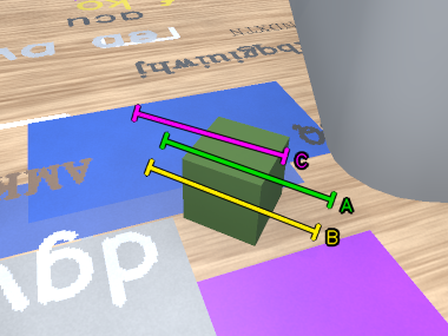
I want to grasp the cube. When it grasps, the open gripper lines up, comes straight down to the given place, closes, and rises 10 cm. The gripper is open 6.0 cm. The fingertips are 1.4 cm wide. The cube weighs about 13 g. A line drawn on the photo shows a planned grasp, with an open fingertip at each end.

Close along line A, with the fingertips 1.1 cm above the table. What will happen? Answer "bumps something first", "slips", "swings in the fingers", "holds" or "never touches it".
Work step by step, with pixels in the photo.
Open fingertips: [164, 140] and [331, 199]
Way in: clear.
The fingers overlap it by 1.3 cm from their tips.
Width at the pads: 2.4 cm
Once gripped, the pads press on it head-on.
Weight: about 13 g
Center of mass: [235, 178], 0.8 cm horizontally from the middle of where it's gripped
The pads can hold that.
Answer: holds
